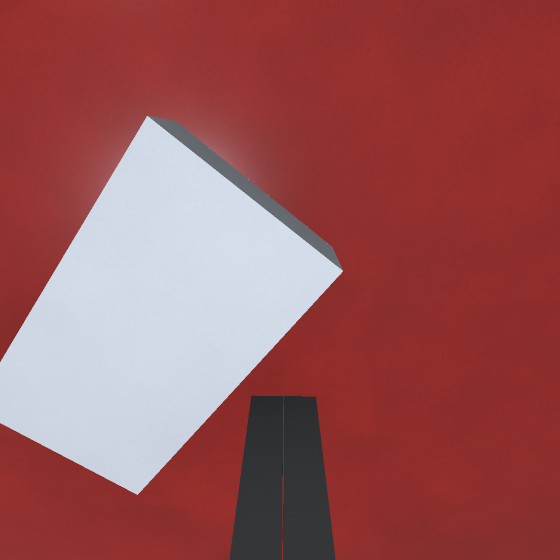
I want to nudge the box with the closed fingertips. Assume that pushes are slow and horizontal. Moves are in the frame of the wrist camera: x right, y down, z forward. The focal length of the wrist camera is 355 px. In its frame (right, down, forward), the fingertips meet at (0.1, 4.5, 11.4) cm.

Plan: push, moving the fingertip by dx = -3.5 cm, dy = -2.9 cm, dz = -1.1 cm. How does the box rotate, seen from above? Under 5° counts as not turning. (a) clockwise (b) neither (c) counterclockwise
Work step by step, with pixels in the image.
The push goes from (283, 420) to (165, 337).
In the image, it goes mostly left.
The center of mass is at (155, 326). Projected to the push's height, it's at (152, 329).
The push's line passes through the center of mass.
Pushing left, through the center of mass, slides it with almost no turn.
Answer: b

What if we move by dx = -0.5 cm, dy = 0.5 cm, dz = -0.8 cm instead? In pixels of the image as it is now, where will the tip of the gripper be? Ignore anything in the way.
(265, 447)

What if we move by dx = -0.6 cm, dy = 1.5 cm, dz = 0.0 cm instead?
(264, 468)

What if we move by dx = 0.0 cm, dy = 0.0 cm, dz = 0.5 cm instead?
(283, 414)
